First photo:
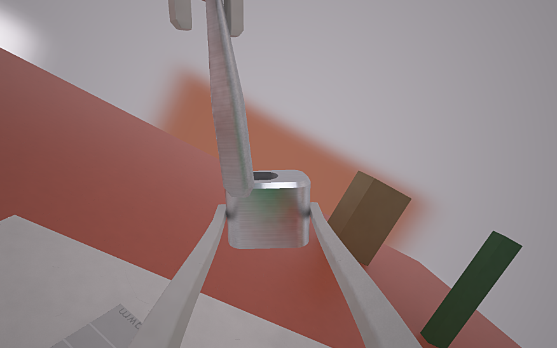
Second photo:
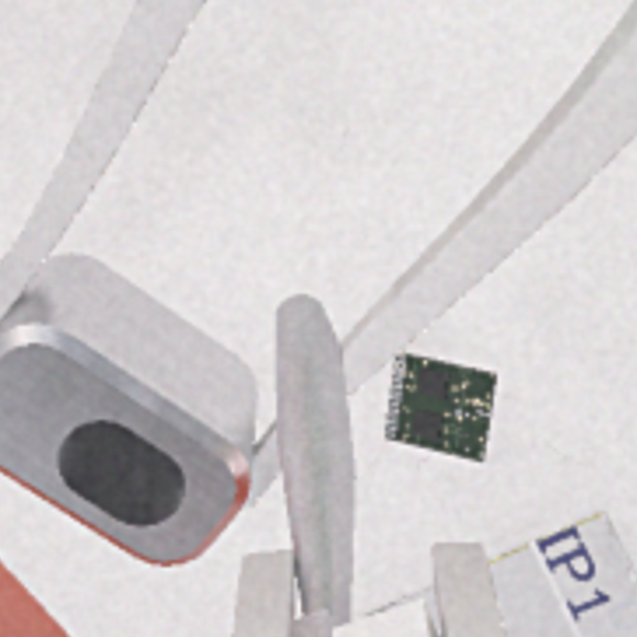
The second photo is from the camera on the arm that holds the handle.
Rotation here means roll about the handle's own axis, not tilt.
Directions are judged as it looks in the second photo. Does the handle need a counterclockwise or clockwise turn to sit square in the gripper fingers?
Clockwise
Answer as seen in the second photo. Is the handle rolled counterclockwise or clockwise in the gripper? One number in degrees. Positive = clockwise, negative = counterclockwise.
-19
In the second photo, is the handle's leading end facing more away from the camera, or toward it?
Away
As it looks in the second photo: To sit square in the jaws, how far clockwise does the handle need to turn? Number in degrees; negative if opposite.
19
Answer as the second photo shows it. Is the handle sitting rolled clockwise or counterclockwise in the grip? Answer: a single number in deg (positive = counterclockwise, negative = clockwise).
19
